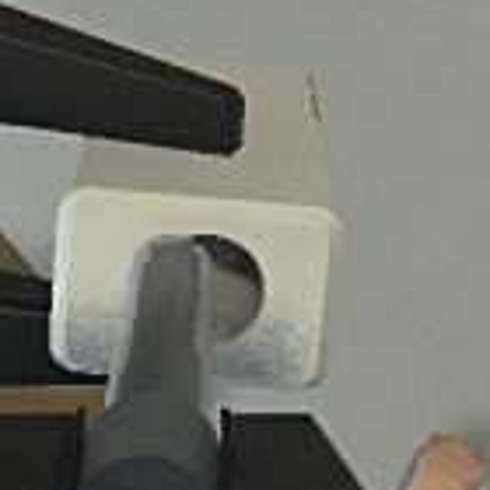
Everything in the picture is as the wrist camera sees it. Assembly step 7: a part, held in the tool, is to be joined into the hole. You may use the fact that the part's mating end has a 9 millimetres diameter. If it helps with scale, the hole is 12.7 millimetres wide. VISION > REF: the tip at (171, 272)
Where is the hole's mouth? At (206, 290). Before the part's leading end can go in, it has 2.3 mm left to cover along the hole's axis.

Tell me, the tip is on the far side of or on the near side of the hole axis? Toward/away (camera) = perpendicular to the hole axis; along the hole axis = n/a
Near side
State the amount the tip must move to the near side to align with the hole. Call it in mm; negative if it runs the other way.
-2.6
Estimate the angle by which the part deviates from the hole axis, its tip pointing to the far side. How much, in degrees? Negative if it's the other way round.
1
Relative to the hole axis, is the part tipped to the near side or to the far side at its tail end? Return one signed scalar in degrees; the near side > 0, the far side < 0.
1
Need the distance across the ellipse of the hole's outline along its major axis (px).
118 px
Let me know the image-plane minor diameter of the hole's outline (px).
110 px
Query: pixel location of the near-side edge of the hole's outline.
(211, 234)
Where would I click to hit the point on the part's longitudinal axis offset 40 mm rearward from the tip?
(155, 429)
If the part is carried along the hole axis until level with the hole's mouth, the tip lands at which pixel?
(172, 264)
